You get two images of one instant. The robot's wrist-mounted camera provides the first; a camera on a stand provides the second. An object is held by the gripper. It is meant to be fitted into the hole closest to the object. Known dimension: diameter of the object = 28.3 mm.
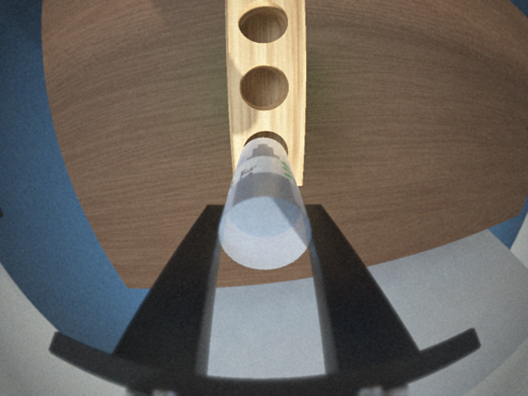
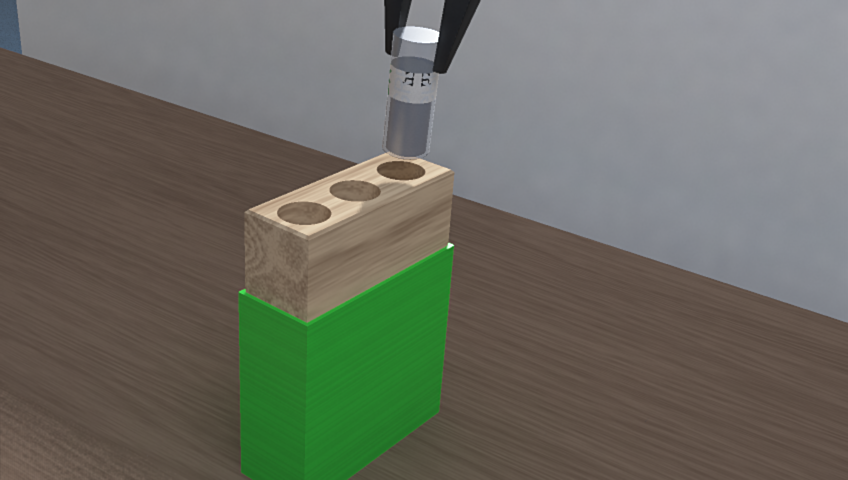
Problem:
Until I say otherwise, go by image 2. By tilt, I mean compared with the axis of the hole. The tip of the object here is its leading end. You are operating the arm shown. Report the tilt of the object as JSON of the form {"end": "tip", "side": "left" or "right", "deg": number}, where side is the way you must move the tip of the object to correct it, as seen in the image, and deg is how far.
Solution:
{"end": "tip", "side": "right", "deg": 3}

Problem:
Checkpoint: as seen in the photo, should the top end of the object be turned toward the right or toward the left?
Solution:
left

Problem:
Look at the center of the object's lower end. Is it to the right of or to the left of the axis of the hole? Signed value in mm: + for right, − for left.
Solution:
1.9

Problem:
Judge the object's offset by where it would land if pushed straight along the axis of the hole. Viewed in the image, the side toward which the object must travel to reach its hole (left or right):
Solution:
Left

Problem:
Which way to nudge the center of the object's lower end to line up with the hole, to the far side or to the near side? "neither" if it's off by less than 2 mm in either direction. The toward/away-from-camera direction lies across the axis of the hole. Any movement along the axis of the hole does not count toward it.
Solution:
neither
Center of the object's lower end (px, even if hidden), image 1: (263, 160)
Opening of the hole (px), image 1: (265, 153)
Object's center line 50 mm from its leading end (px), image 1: (264, 202)
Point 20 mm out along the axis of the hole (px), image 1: (267, 163)
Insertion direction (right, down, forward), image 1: [-0.06, -0.47, 0.88]
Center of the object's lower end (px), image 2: (405, 150)
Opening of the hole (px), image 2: (401, 170)
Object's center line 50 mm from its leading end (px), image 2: (414, 71)
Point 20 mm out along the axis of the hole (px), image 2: (402, 139)
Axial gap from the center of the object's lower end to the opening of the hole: 13.4 mm
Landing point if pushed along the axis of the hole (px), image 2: (404, 171)
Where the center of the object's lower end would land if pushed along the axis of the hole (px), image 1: (262, 153)
